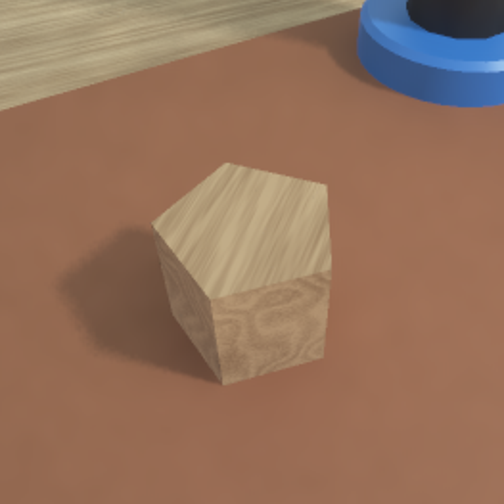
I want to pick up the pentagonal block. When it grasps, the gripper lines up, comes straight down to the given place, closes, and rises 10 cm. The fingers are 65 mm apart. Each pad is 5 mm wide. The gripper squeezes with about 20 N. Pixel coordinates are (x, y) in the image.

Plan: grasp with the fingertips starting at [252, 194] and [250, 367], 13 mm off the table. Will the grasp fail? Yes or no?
No
